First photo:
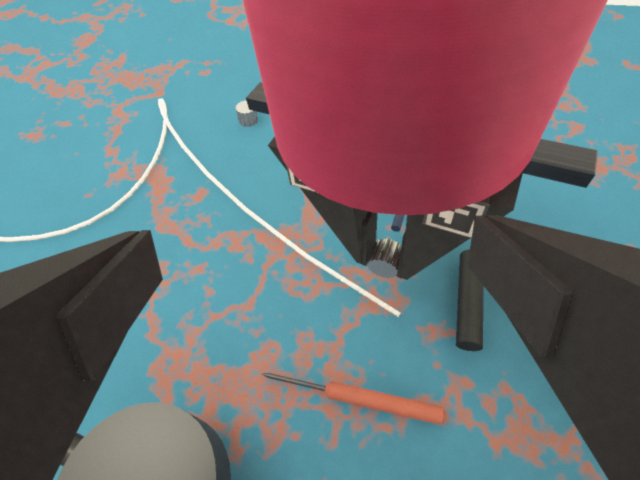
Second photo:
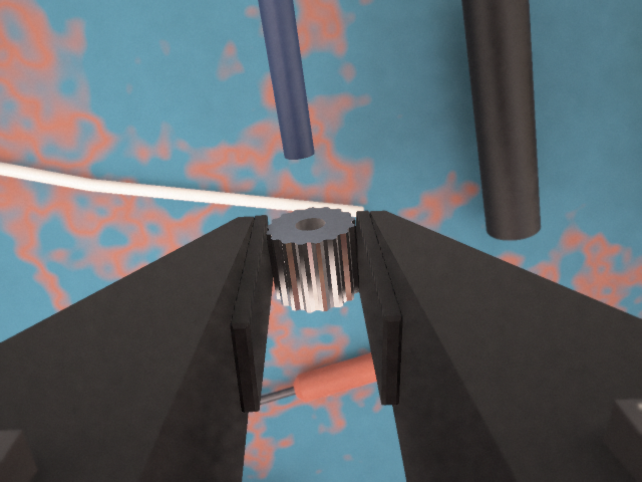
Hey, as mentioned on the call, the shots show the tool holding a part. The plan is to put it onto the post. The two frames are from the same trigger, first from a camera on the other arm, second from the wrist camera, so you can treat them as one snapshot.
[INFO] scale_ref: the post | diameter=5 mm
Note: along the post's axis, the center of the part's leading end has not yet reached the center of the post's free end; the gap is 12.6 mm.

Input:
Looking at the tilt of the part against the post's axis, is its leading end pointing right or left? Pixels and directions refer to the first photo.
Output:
Right
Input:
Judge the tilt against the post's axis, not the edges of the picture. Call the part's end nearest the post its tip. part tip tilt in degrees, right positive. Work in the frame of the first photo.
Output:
1.6
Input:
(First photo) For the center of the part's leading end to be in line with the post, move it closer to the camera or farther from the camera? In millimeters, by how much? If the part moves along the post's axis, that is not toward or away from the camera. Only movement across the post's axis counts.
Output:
0.1 mm closer
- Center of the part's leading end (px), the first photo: [389, 248]
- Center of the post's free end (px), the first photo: [395, 228]
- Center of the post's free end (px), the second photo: [299, 154]
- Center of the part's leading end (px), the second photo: [310, 224]
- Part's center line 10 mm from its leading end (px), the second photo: [316, 273]
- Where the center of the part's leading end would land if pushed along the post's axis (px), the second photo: [299, 154]
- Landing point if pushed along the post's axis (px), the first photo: [395, 228]
